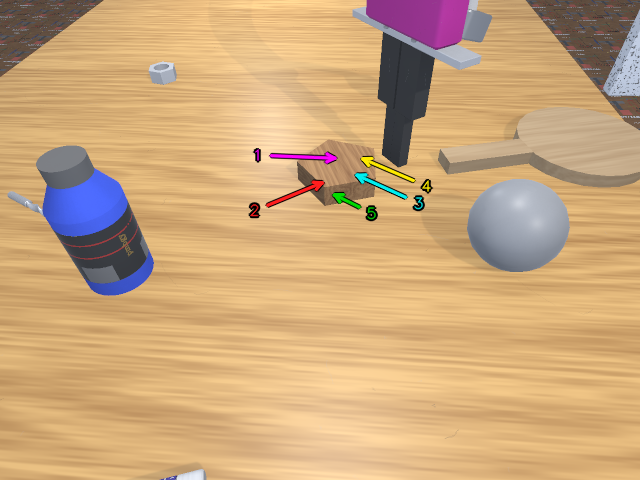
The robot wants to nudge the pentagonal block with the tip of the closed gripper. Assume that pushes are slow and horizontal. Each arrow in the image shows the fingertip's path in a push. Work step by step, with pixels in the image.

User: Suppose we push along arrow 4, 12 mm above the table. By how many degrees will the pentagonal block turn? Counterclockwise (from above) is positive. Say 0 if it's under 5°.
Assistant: Center of mass: (339, 171)
Path: (413, 180) to (363, 158)
Looking along the push, its line passes 30 mm right of the center of mass.
Pushing on the right turns it counterclockwise.
Answer: 27
